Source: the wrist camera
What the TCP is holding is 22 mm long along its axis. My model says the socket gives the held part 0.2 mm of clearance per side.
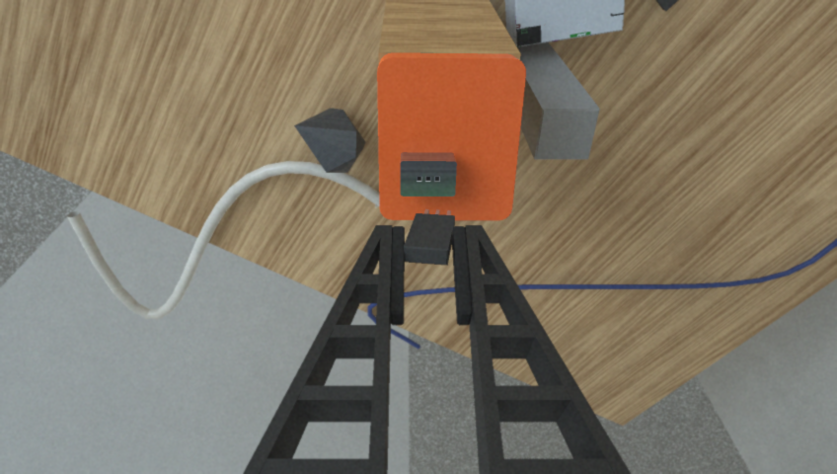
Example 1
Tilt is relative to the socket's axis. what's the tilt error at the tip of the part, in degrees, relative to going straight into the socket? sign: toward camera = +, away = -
-2°
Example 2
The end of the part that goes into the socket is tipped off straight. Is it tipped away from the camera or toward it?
away
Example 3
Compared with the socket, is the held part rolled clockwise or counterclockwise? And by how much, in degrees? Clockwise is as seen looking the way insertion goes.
counterclockwise, 1°
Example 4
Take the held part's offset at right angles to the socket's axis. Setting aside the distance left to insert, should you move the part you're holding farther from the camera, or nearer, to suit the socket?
Farther
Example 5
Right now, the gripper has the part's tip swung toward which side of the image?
Right
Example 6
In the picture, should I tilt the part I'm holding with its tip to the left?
Yes
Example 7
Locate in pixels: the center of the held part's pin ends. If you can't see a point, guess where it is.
(438, 211)
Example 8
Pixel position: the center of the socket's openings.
(428, 179)
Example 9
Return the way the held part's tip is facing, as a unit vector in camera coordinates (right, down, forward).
[0.16, -0.42, 0.90]
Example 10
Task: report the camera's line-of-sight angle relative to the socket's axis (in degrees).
20°
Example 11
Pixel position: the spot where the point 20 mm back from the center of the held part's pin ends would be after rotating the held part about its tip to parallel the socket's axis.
(443, 252)
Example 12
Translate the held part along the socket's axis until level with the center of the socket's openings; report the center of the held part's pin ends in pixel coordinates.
(432, 172)
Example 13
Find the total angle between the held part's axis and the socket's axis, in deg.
9°
